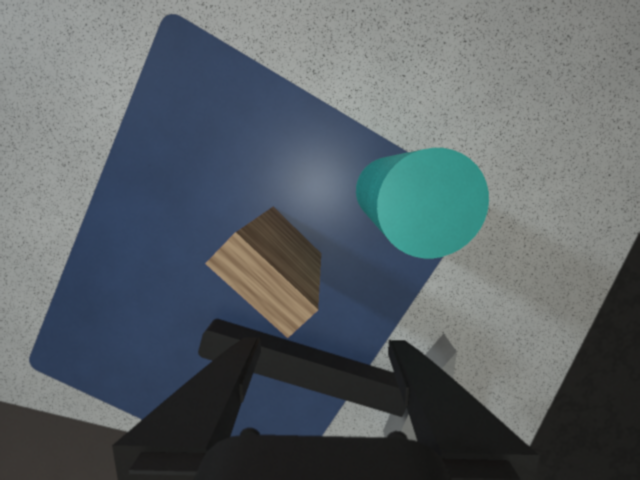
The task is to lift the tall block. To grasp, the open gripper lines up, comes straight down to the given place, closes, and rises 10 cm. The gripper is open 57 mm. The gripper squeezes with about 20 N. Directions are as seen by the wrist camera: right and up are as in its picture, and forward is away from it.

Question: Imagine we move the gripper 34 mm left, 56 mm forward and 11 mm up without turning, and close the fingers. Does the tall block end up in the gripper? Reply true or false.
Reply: false
